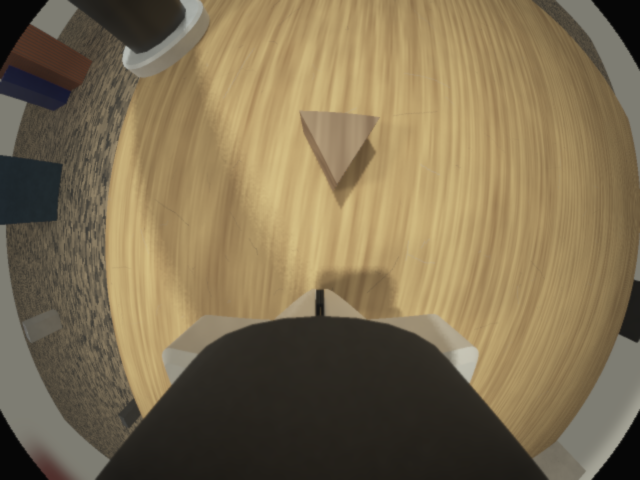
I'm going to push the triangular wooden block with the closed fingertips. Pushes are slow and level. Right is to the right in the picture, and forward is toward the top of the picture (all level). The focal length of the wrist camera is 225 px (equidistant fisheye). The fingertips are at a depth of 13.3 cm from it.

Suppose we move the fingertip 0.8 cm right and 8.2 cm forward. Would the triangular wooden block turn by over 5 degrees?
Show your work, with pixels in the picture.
The push goes from [320, 301] to [334, 163].
In the picture, it goes mostly up.
The center of mass is at [336, 144]. Projected to the push's height, it's at [335, 150].
The push's line passes through the center of mass.
Pushing up, through the center of mass, slides it with almost no turn.
Answer: No.

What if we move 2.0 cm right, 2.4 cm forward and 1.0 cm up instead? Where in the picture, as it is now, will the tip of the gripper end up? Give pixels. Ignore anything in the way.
[356, 266]

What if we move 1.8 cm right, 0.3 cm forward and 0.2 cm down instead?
[349, 295]
